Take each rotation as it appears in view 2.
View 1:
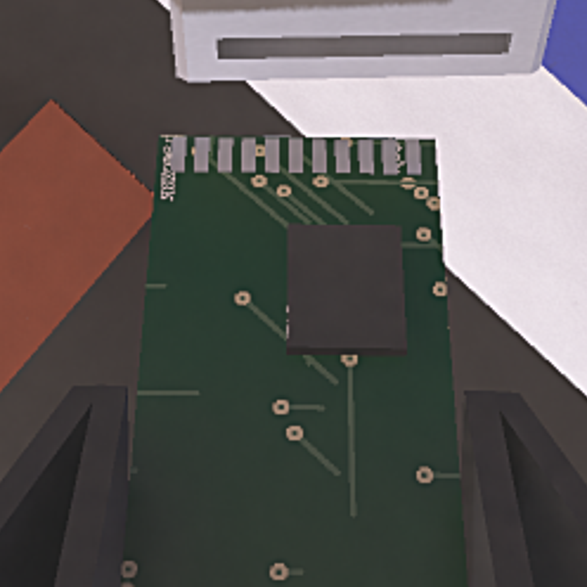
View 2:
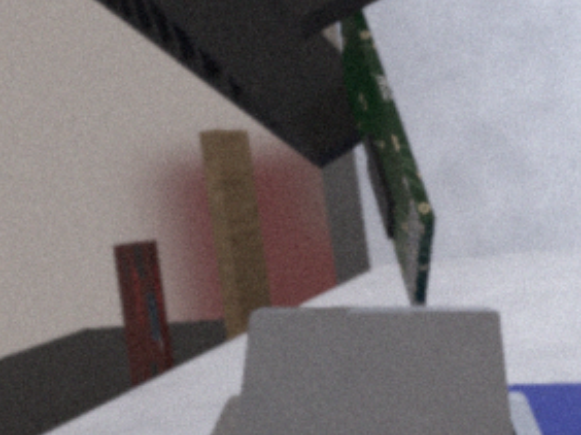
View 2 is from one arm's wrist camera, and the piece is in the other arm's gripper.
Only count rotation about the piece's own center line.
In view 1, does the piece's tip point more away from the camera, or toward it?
away
